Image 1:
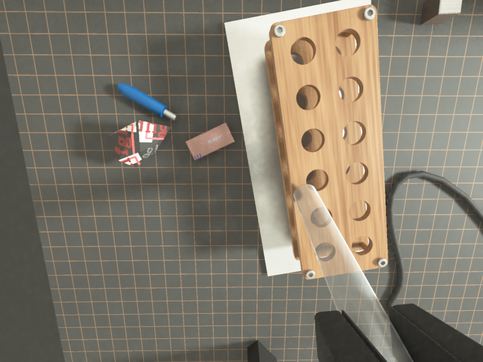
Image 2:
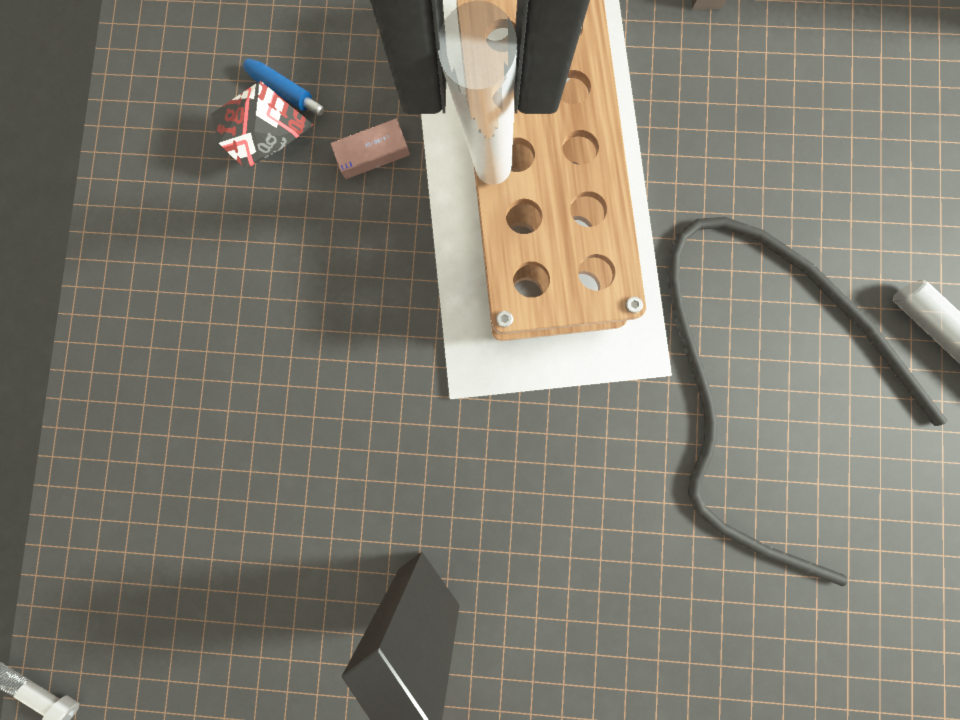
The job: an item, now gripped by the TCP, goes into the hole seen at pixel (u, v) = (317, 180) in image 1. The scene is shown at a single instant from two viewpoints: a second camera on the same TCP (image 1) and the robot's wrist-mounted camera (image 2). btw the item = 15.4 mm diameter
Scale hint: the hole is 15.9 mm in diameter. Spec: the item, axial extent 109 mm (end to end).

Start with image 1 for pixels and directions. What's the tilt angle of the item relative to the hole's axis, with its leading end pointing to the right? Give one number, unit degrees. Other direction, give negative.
1

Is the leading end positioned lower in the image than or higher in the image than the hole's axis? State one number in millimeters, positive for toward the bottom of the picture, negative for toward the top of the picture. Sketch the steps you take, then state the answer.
Leading end at (304, 192), hole at (317, 180)
Gap along the axis ≈ 4.2 mm
Pushed straight in, it lands at (302, 191)
Its miss has a component of 11.0 px toward the bottom of the picture
Scale that way ≈ 1.38 px/mm
Offset = 11.0 / 1.38 = 8.0 mm
Final answer: 8.0

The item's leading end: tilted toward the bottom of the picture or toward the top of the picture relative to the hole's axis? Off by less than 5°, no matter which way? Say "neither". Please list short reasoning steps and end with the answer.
Leading end at (304, 192)
50 mm back along its center line: (328, 245)
If it were straight, that would be at (334, 220)
The difference has a component of 26.9 px toward the bottom of the picture
At about 1.91 px/mm, that's 26.9 / 1.91 = 14.1 mm
Its rear end leans asin(14.1 / 50) = 16° that way, so its leading end points toward the top of the picture
Final answer: up

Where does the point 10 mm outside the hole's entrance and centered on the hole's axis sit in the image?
(322, 183)

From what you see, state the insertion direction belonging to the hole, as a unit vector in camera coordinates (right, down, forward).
[-0.01, -0.21, 0.98]

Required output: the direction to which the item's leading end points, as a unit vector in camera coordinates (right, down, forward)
[0.00, -0.47, 0.88]

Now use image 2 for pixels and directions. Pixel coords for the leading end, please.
(493, 166)

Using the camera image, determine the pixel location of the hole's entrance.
(516, 154)

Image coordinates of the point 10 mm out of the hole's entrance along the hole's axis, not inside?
(518, 141)

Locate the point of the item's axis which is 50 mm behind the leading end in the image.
(488, 132)

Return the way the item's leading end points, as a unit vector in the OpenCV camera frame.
[0.06, -0.21, 0.98]

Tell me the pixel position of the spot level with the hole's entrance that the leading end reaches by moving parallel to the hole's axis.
(493, 170)

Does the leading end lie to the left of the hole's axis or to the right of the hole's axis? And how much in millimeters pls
left, 10.0 mm

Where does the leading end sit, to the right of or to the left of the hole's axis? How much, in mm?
left, 10.0 mm
